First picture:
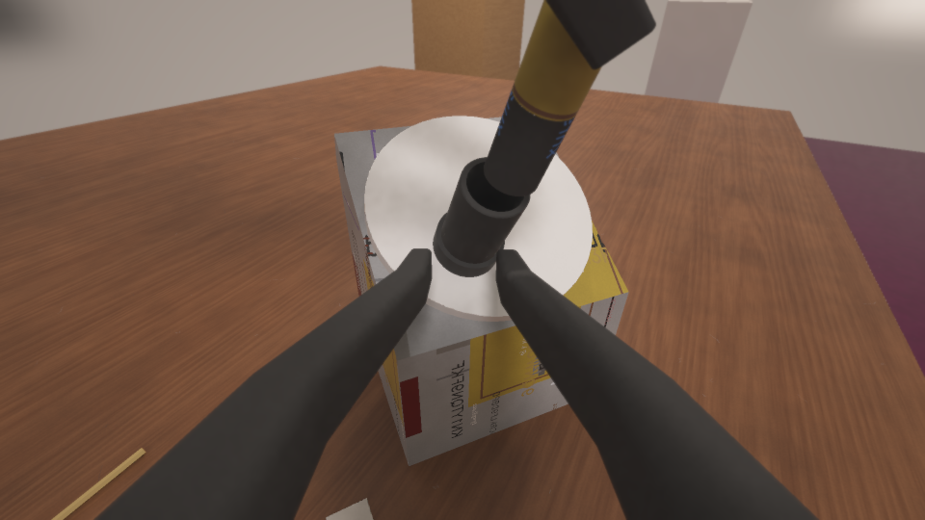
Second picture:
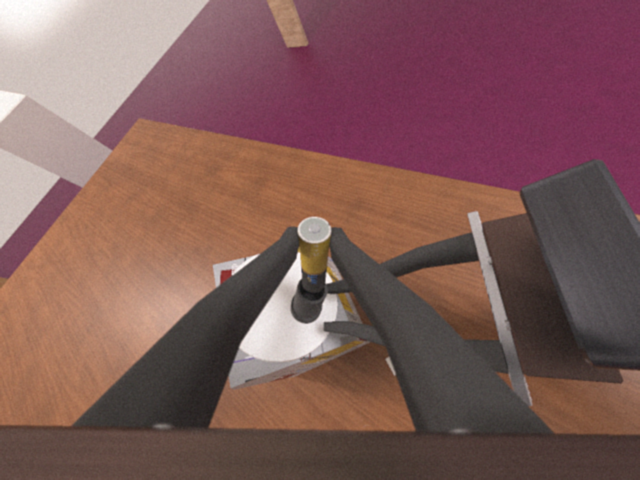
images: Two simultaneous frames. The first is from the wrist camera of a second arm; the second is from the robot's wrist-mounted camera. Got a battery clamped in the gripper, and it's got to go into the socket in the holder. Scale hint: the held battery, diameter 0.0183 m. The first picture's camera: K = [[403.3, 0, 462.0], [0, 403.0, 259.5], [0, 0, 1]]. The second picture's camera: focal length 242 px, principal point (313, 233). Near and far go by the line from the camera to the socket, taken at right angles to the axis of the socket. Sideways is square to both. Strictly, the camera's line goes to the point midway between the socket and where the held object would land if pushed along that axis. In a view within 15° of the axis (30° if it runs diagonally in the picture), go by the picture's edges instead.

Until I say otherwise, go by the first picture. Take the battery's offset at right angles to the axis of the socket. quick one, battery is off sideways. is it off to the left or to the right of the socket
to the right

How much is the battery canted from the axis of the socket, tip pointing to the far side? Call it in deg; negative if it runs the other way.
-7.5

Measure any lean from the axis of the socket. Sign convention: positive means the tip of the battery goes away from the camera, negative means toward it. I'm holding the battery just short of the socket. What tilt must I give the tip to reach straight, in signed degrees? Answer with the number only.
7.5

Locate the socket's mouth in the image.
(496, 185)

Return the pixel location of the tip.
(511, 175)

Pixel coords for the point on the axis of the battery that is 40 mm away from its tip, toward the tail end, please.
(564, 54)

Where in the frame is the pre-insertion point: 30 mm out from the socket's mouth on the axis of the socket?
(529, 118)

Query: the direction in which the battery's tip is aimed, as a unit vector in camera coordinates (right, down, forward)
[-0.22, 0.55, 0.80]

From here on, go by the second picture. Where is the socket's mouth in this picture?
(312, 288)

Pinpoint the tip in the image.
(313, 281)

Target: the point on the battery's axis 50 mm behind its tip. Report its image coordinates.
(314, 244)

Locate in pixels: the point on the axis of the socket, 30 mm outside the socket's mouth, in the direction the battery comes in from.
(318, 270)

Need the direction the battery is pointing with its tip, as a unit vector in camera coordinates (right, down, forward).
[0.00, 0.60, 0.80]

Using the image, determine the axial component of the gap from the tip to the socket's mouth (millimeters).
6.3 mm

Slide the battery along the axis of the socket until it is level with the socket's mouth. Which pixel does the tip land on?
(312, 284)

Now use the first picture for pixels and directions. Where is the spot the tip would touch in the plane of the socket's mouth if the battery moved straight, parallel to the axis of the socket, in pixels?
(504, 187)

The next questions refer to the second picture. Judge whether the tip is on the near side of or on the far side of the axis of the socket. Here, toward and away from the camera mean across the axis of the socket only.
Far side
